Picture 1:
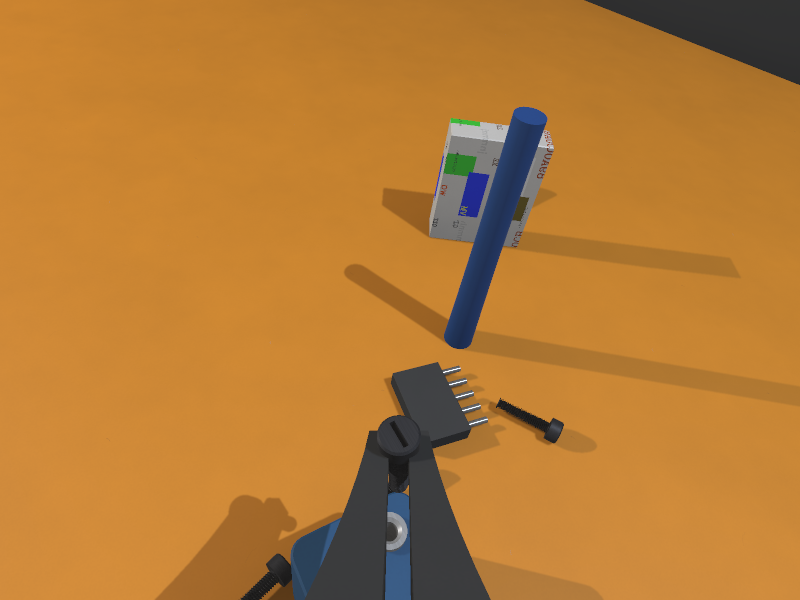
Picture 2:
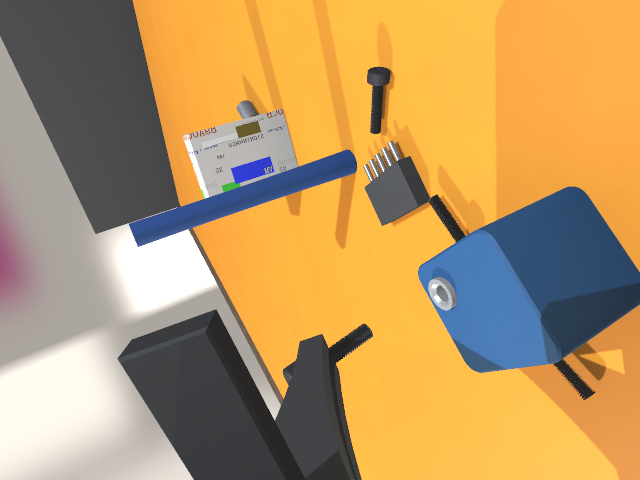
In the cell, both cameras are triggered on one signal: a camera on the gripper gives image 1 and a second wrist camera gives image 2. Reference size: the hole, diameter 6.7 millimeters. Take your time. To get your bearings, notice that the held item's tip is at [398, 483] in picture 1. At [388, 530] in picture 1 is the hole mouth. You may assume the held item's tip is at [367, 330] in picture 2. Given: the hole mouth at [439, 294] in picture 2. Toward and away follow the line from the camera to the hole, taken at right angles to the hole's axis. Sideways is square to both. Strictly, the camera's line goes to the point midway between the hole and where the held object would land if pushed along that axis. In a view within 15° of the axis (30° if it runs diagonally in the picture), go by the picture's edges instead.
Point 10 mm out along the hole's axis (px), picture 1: [392, 519]
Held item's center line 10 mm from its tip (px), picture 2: [346, 345]
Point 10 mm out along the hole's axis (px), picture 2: [419, 305]
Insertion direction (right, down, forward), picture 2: [0.85, -0.35, 0.38]
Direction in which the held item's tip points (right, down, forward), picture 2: [0.80, -0.46, 0.38]
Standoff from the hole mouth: 32 mm
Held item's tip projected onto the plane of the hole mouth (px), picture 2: [435, 294]
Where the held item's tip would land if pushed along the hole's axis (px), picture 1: [387, 522]
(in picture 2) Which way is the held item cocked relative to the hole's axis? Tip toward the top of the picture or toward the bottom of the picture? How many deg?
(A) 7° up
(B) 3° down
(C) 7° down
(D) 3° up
A
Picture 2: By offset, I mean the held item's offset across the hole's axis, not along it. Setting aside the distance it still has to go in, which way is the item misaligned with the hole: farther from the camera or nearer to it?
Farther
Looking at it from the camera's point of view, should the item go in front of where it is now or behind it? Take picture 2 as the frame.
front
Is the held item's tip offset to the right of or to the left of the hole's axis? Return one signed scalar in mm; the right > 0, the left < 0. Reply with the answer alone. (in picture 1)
-1
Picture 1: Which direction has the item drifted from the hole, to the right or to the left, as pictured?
It has drifted to the left.
